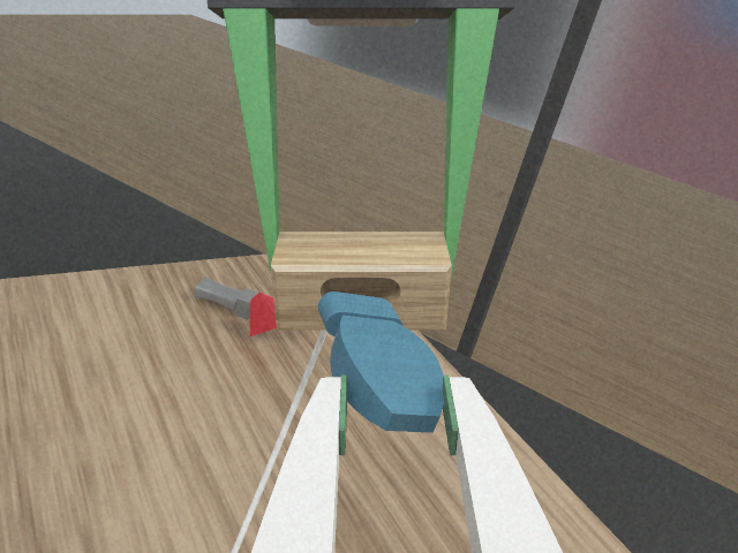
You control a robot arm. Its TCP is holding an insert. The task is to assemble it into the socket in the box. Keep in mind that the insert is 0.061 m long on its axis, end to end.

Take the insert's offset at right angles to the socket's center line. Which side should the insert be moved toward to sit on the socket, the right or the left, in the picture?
right
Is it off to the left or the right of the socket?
left
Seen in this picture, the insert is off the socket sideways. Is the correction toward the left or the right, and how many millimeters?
Toward the right, 2.0 mm
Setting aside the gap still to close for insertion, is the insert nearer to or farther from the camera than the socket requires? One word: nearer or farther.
nearer
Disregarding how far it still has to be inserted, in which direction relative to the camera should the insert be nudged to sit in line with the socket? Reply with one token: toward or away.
away
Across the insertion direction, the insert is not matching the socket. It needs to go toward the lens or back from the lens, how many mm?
Back from the lens, 3.5 mm.
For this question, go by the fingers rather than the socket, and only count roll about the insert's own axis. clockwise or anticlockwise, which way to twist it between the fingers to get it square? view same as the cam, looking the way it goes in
anticlockwise
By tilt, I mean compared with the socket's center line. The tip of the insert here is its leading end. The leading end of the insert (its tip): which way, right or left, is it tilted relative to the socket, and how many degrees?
Left, 16°
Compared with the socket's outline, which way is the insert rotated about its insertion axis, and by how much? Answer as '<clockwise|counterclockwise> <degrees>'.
clockwise 18
